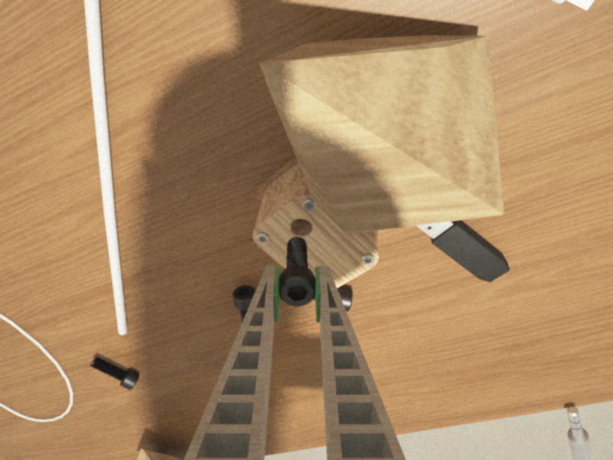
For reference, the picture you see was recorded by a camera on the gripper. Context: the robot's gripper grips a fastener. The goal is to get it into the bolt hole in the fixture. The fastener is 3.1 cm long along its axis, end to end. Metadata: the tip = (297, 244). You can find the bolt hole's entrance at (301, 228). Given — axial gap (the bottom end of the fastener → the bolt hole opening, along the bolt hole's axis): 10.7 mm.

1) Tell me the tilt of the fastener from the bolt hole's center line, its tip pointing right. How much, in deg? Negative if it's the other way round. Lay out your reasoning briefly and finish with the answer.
Tip at (297, 244)
30 mm back along its center line: (297, 290)
If it were straight, that would be at (287, 302)
The difference has a component of 8.1 px right
At about 2.96 px/mm, that's 8.1 / 2.96 = 2.7 mm
Its tail end leans asin(2.7 / 30) = 5° that way, so its tip points left
Final answer: -5
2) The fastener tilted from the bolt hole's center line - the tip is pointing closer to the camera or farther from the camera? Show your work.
If it were straight, the fastener would be seen about 41° from end-on
It's seen about 31° from end-on
Its tail end leans 41 - 31 = 10° closer to the camera, so its tip points farther from the camera
Final answer: Farther
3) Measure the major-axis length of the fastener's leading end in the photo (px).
20
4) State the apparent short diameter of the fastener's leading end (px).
17
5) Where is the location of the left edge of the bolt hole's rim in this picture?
(290, 226)
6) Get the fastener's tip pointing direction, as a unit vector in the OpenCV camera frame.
[-0.01, -0.48, 0.88]
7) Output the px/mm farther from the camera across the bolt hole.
1.9
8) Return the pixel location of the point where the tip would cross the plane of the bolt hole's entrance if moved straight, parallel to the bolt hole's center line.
(299, 227)
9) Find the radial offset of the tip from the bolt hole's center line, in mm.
0.6
